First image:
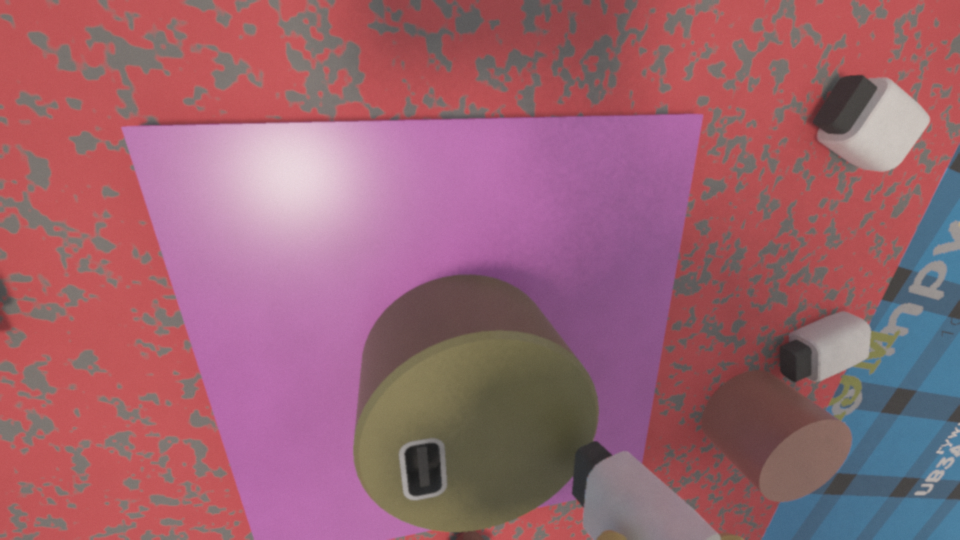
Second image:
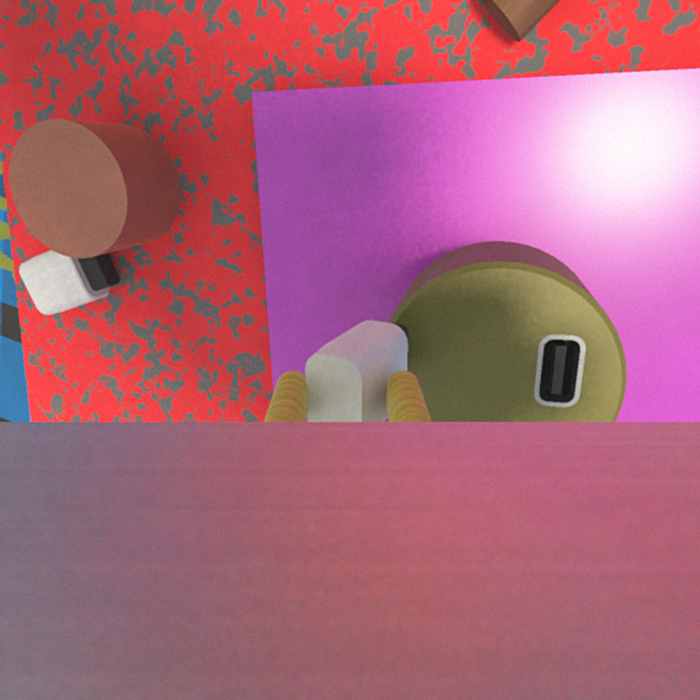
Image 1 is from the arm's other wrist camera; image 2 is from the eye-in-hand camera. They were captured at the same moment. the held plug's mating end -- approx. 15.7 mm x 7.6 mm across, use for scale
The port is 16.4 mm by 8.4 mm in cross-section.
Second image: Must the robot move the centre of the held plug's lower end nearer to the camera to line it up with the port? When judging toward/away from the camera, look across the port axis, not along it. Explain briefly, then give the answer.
The second image: leading end at [394, 353], port at [559, 371]
The first image: leading end at [584, 468], port at [423, 469]
Let g be the gap along the axis, d the offset away from the second image's camera, and s the offset to the right in the second image
s ≈ -39.6 mm
In the second image it looks -15.9 mm out along the axis: 0.38 g + 0.86 d + 0.34 s = -15.9
In the first image it looks 6.5 mm out along the axis: 0.73 g - 0.68 d + 0.01 s = 6.5
Solving: g = 4.8 mm, d = -5.0 mm
Final answer: no

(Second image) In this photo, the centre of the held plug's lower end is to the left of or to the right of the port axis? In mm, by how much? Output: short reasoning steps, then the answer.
Leading end at [394, 353], port at [559, 371]
Gap along the axis ≈ 4.7 mm
Pushed straight in, it lands at [396, 347]
Its miss has a component of 163.1 px to the left
Scale that way ≈ 4.11 px/mm
Offset = 163.1 / 4.11 = 39.7 mm
Final answer: 39.7 mm left
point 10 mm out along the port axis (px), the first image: [427, 506]
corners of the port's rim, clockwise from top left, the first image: [403, 446], [439, 440], [442, 491], [408, 498]
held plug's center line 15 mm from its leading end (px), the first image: [630, 515]
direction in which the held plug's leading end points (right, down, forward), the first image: [-0.46, -0.30, 0.83]
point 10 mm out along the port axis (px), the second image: [564, 387]
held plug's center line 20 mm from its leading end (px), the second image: [356, 383]
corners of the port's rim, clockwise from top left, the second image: [544, 338], [581, 340], [573, 403], [537, 401]
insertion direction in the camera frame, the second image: [0.23, -0.33, 0.92]
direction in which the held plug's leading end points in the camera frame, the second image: [0.48, -0.33, 0.82]
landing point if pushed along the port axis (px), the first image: [576, 453]
